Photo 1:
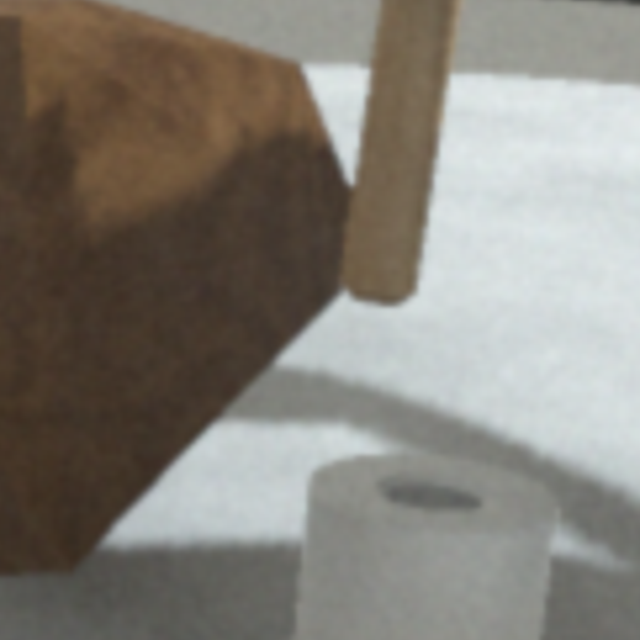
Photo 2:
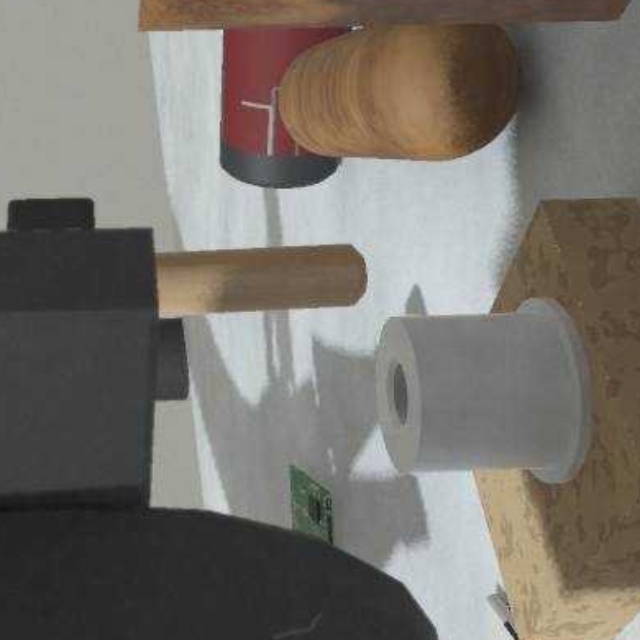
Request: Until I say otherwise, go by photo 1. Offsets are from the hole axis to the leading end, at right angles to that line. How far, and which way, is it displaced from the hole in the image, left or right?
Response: 7 mm left
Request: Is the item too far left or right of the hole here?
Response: left
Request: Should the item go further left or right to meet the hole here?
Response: right
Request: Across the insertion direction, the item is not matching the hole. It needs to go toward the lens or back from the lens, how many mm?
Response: Toward the lens, 27 mm.
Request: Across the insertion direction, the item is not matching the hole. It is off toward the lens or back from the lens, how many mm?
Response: Back from the lens, 27 mm.
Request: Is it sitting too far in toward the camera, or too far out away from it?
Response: Too far out away from it
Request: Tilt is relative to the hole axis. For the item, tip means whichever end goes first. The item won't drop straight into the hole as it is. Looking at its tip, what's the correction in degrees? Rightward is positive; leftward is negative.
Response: +2°
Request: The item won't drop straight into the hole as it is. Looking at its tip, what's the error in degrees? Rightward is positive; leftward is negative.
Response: -2°
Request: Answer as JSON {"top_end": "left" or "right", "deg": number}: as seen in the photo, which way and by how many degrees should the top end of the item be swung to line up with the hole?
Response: {"top_end": "left", "deg": 2}
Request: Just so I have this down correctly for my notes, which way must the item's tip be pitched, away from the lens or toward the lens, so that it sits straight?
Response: Away
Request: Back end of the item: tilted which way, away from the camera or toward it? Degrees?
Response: Away from the camera, 2°
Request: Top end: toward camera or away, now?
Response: away
